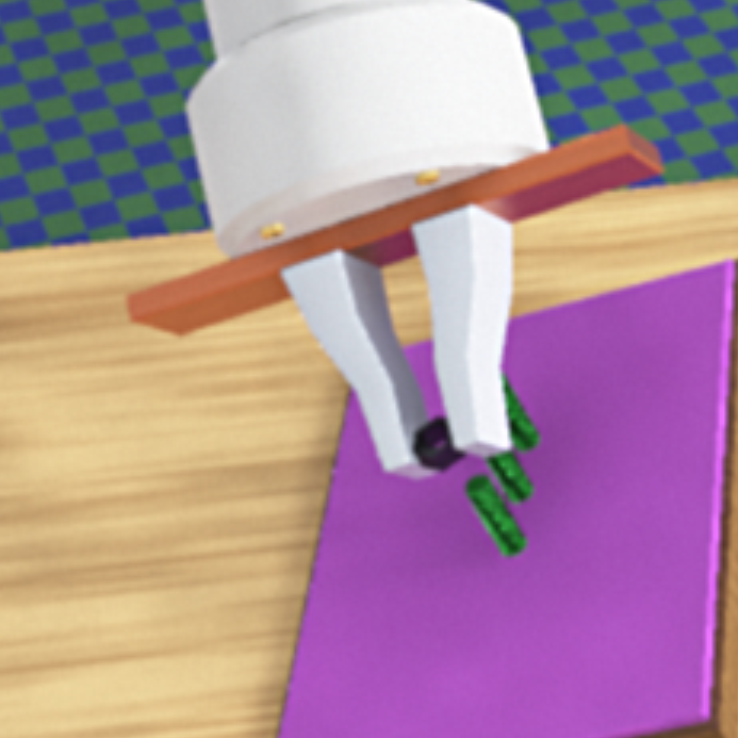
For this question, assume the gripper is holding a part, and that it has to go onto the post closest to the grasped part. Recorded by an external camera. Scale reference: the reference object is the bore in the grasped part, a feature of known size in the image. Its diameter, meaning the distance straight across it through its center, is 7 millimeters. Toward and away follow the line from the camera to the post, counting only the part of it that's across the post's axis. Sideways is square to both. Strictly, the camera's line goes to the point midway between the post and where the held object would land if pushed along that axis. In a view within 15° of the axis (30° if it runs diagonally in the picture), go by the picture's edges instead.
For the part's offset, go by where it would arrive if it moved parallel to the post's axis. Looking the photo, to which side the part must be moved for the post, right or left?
Right
